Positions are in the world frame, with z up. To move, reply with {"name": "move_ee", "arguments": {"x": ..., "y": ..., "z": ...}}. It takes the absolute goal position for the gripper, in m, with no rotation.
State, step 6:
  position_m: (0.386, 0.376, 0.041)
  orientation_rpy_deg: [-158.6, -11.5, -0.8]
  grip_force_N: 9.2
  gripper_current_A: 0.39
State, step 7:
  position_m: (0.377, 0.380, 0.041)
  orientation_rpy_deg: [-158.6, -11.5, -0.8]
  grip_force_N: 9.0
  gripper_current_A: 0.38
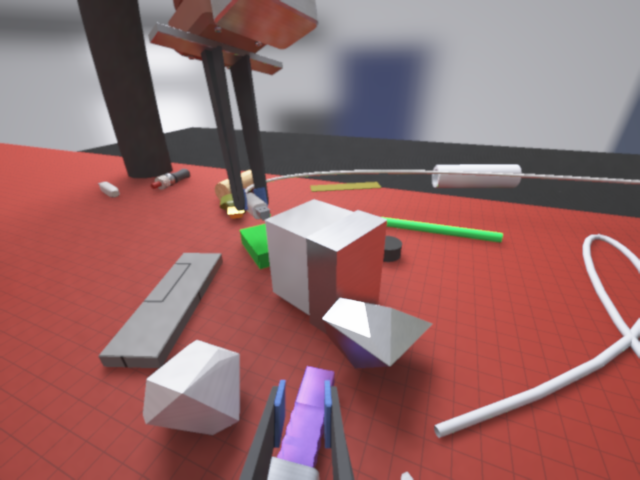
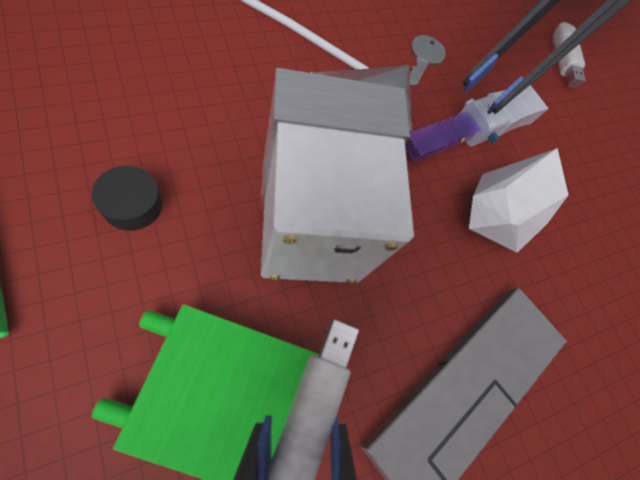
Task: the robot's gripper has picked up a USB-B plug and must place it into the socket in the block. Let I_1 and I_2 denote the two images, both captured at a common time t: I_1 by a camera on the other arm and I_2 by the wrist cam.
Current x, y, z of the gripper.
(0.377, 0.380, 0.041)

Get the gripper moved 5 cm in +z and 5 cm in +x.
{"name": "move_ee", "arguments": {"x": 0.427, "y": 0.380, "z": 0.091}}

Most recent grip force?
9.0 N

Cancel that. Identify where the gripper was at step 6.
(0.386, 0.376, 0.041)
